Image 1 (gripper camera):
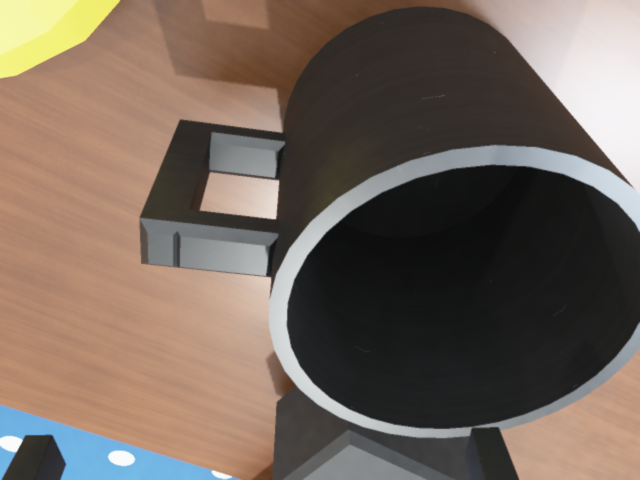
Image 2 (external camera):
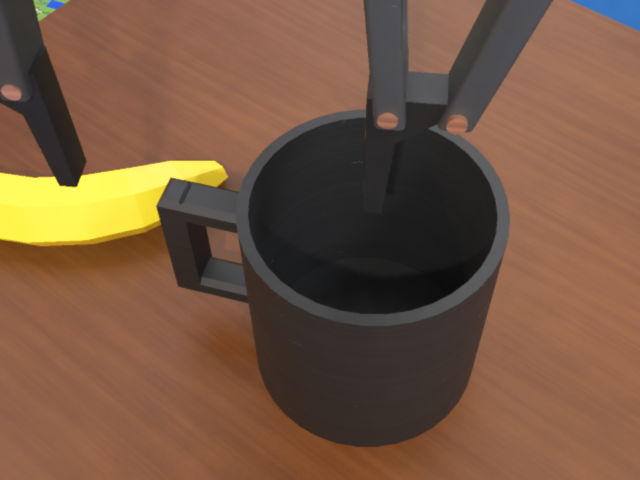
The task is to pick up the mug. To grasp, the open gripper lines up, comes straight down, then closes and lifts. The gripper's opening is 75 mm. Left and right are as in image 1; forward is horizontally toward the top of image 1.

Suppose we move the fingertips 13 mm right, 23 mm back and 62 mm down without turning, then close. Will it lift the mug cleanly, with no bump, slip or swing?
No

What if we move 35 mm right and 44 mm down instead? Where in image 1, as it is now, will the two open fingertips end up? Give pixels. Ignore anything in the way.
[263, 287] and [568, 282]
